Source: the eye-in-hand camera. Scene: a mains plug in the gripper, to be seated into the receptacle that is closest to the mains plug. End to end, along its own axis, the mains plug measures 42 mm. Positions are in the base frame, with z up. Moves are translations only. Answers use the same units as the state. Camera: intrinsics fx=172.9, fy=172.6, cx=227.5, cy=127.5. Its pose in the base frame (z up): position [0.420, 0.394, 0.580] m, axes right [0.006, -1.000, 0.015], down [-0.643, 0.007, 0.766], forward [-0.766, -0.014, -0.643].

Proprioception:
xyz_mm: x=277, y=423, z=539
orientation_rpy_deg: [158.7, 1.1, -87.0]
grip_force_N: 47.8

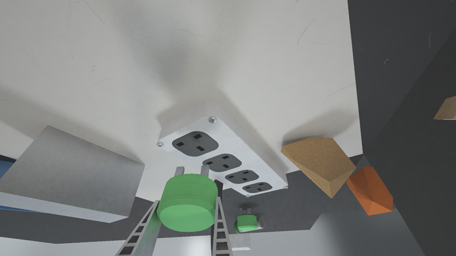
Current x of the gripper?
277

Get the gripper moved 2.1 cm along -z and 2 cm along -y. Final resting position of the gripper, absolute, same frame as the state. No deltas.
x=277, y=403, z=518
